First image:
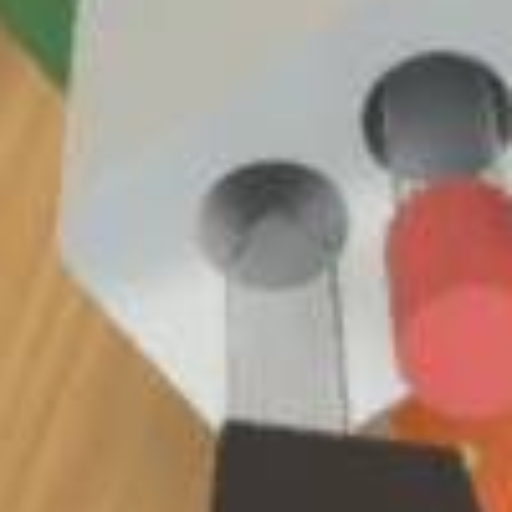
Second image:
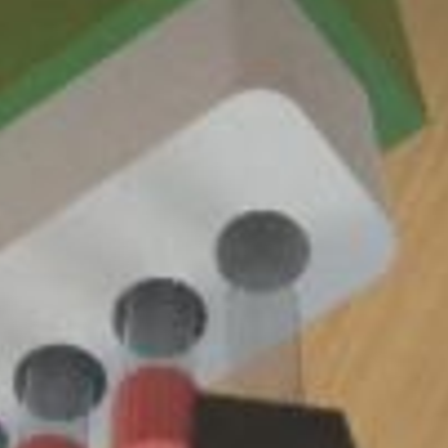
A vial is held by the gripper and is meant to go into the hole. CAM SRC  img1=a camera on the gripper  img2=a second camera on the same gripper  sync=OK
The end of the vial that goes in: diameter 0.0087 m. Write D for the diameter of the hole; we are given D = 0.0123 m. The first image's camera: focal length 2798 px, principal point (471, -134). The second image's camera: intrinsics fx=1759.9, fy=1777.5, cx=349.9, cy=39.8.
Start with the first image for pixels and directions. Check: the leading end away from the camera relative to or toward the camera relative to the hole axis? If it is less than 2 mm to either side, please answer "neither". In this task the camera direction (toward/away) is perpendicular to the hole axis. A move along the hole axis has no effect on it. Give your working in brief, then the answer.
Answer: The first image: leading end at (278, 221), hole at (273, 226)
The second image: leading end at (259, 270), hole at (262, 252)
Let g be the gap along the axis, d the offset away from the first image's camera, and s the offset to the right in the first image
s ≈ 0.4 mm
In the first image it looks -0.3 mm out along the axis: 0.53 g + 0.85 d = -0.3
In the second image it looks 2.2 mm out along the axis: 0.52 g - 0.85 d - 0.03 s = 2.2
Solving: g = 1.8 mm, d = -1.5 mm
Final answer: neither
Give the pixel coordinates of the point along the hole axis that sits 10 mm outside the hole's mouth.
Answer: (276, 295)
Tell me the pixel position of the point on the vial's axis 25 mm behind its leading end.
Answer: (288, 409)
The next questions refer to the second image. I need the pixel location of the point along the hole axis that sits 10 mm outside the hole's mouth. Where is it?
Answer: (265, 295)
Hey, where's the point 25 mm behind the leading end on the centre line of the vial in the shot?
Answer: (266, 388)
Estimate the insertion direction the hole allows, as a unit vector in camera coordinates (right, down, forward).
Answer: [-0.08, -0.42, 0.91]
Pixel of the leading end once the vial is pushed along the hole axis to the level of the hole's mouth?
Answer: (259, 262)
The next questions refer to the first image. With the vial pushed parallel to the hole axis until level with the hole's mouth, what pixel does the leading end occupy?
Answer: (277, 209)
